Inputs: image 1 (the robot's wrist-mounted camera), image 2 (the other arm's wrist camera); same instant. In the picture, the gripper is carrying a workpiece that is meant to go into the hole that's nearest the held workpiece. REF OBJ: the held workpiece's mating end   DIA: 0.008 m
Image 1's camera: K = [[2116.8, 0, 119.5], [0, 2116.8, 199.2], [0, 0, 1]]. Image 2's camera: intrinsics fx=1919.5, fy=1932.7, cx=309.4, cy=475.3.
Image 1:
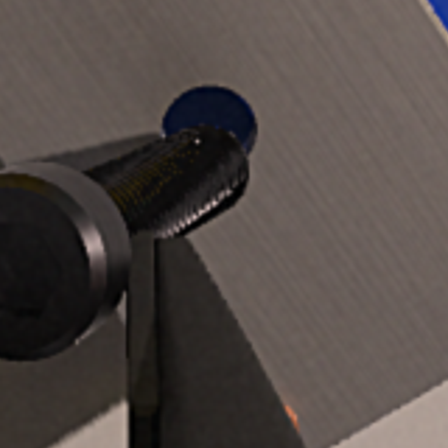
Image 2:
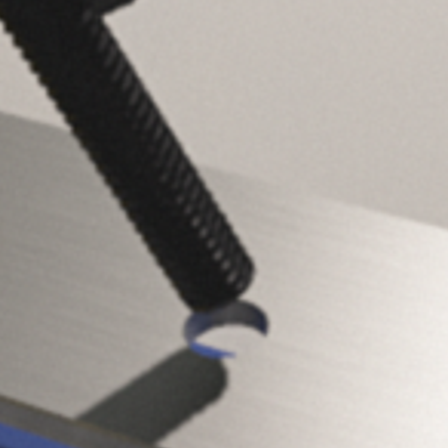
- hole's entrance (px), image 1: (209, 130)
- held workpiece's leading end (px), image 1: (206, 168)
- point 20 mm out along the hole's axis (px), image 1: (219, 220)
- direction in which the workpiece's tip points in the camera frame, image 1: [0.30, -0.15, 0.94]
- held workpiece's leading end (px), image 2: (220, 286)
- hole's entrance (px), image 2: (225, 327)
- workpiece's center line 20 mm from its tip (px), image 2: (116, 122)
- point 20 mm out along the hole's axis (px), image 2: (204, 161)
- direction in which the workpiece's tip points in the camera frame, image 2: [0.43, 0.66, 0.62]
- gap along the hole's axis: 6 mm
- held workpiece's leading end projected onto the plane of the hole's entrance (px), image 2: (227, 335)
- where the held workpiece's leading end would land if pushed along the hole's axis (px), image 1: (204, 142)
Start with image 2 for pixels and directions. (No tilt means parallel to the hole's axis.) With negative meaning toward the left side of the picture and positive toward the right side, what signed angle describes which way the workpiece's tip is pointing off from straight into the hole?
+21°
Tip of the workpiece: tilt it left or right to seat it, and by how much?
Left by 21°
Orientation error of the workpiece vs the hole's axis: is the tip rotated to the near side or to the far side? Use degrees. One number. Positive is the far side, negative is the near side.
-6
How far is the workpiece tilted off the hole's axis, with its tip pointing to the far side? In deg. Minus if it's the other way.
-6
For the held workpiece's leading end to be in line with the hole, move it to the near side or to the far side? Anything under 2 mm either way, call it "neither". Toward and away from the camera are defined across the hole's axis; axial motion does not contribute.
neither
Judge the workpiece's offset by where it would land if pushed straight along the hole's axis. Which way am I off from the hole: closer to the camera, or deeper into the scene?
Closer to the camera.
